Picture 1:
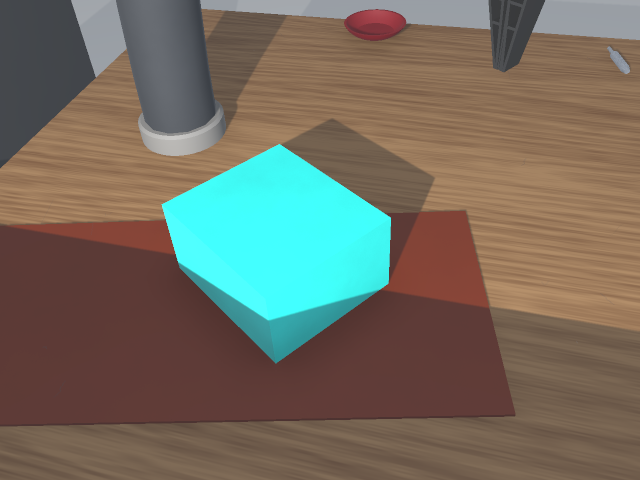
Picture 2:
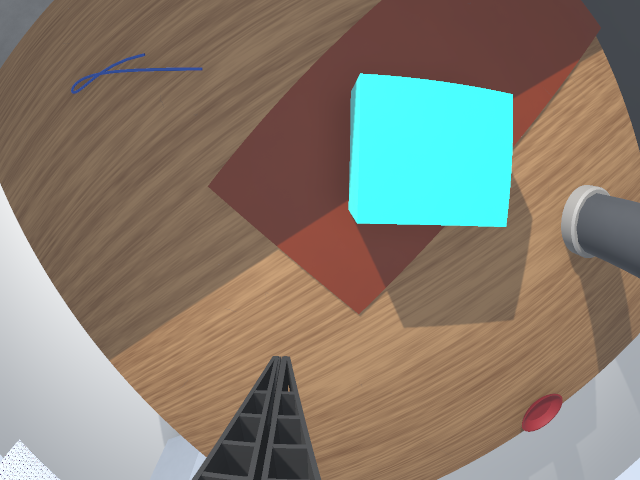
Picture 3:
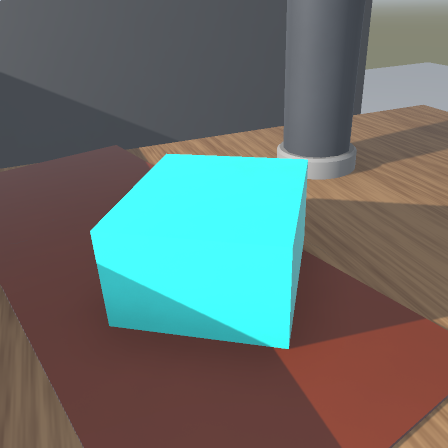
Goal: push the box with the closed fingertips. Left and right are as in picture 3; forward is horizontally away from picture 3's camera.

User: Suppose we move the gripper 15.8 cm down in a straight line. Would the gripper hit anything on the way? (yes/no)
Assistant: no
